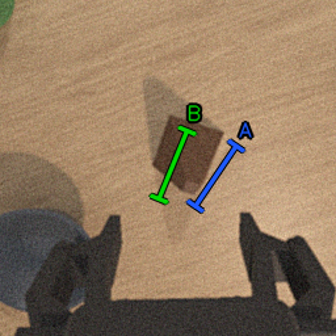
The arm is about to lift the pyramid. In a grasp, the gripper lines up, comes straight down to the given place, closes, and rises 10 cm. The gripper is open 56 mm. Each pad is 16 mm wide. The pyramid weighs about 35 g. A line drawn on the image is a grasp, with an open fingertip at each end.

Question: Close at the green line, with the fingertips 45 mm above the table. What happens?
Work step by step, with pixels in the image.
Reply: Open fingertips: (158, 198) and (187, 130)
Way in: clear.
The fingers overlap it by 18 mm from their tips.
Width at the pads: 20 mm
Once gripped, the pads press on it about 15° from head-on.
Weight: about 35 g
Center of mass: (188, 159), 8 mm horizontally from the middle of where it's gripped
The pads can hold that.
Answer: It's held firmly, and lifts cleanly.
